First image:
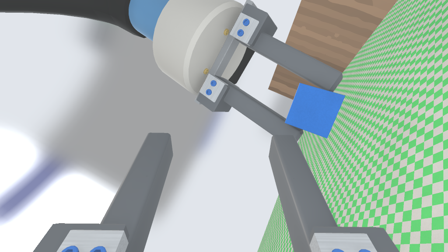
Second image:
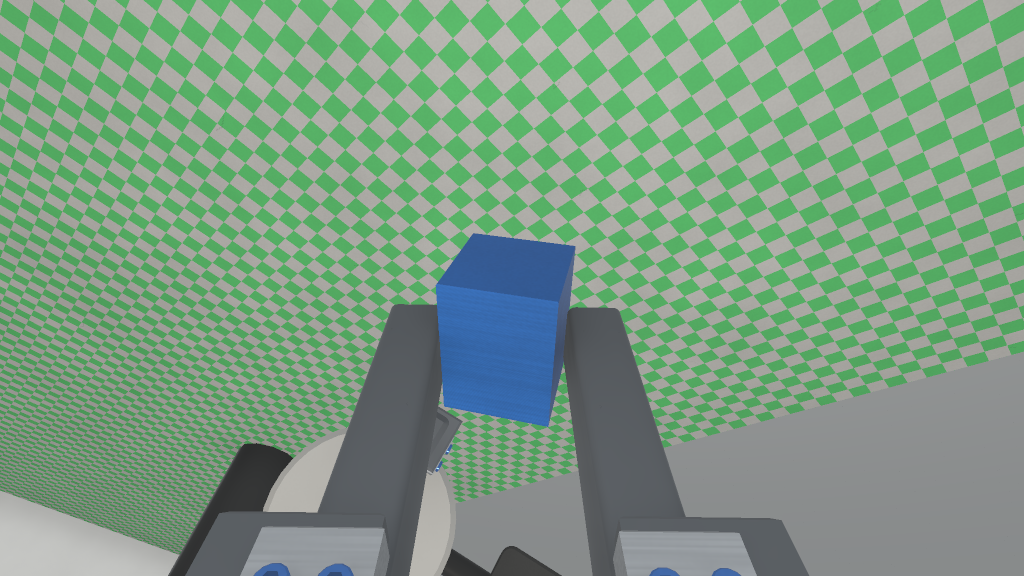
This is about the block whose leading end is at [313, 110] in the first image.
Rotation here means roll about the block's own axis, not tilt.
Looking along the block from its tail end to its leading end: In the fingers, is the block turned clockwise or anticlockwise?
Clockwise
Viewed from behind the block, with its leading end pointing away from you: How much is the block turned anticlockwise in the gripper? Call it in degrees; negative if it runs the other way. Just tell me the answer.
-14
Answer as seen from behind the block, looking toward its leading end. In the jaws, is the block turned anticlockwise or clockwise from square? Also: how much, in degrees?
Clockwise, 14°
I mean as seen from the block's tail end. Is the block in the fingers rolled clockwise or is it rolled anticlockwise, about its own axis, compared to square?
Clockwise
